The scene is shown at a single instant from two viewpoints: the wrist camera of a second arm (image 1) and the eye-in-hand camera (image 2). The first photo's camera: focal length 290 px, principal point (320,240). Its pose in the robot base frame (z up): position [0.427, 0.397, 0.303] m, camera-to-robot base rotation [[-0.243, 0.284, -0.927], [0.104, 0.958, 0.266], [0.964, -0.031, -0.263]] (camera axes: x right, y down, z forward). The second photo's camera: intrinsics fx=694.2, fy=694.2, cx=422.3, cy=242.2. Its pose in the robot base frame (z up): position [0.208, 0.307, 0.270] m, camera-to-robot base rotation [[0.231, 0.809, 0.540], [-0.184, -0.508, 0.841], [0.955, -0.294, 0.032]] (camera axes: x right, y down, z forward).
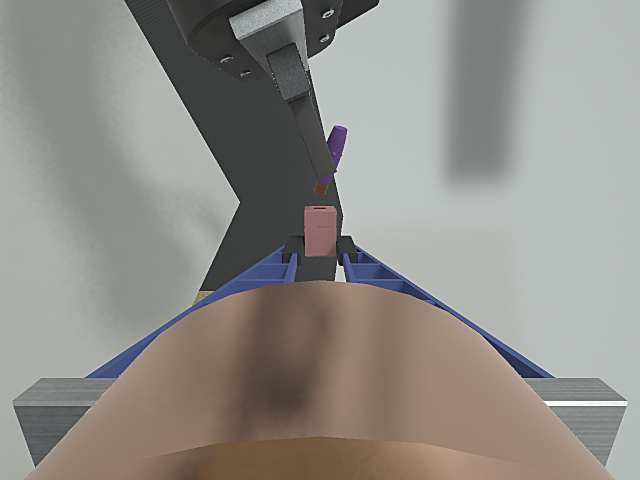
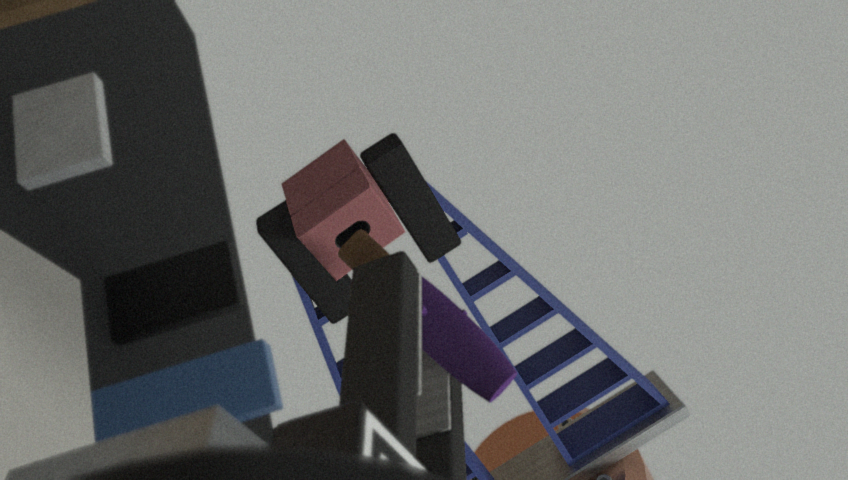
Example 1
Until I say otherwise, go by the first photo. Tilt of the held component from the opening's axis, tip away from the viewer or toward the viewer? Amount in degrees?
away, 29°

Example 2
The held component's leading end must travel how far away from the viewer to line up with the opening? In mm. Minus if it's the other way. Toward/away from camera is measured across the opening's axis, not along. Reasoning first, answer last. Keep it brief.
The first photo: tip at (319,193), opening at (319,208)
The second photo: tip at (350,243), opening at (352,235)
Let g be the gap along the axis, d the offset away from the first photo's camera, and s the offset to the right in the first photo
s ≈ -0.3 mm
In the first photo it looks 8.2 mm out along the axis: 0.98 g + 0.19 d = 8.2
In the second photo it looks 1.2 mm out along the axis: 0.51 g - 0.85 d - 0.16 s = 1.2
Solving: g = 7.7 mm, d = 3.3 mm
Final answer: -3.3

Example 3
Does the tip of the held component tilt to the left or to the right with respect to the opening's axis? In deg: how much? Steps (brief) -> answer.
Tip at (319,193)
30 mm back along its center line: (335,143)
If it were straight, that would be at (319,134)
The difference has a component of 15.6 px to the right
At about 2.02 px/mm, that's 15.6 / 2.02 = 7.7 mm
Its rear end leans asin(7.7 / 30) = 15° that way, so its tip points to the left
Final answer: left, 15°

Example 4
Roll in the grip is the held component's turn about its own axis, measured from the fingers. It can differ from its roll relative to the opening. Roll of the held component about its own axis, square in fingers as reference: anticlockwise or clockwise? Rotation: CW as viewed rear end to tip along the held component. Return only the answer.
anticlockwise
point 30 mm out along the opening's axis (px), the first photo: (319,150)
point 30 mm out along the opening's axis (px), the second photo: (391,324)
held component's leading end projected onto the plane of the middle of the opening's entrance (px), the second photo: (342,223)
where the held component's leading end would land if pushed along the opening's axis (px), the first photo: (319,207)

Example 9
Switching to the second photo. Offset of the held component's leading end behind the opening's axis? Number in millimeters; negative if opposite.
-3.1

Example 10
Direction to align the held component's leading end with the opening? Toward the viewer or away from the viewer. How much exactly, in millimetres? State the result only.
away, 3.1 mm

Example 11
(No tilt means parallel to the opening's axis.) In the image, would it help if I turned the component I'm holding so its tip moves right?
Yes
